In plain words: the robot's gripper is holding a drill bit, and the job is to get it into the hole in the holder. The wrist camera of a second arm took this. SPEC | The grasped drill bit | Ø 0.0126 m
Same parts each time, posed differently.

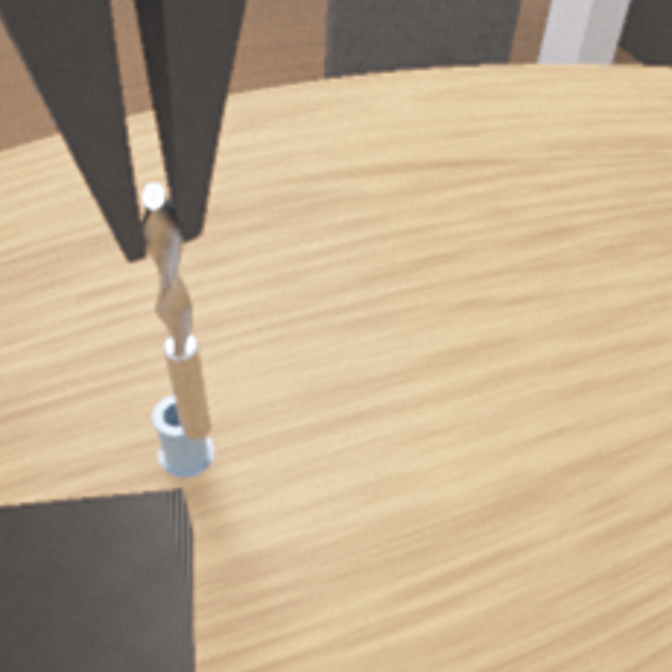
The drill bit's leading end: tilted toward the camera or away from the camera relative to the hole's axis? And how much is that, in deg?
0°
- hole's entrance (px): [177, 414]
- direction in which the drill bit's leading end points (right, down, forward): [0.01, 0.50, 0.86]

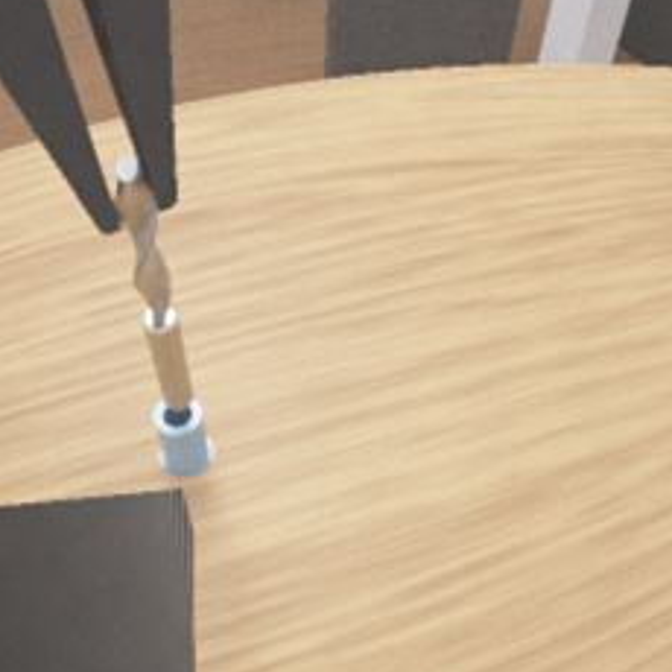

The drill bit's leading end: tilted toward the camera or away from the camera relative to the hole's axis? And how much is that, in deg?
away, 4°
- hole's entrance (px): [177, 414]
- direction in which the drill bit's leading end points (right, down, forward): [0.00, 0.44, 0.90]
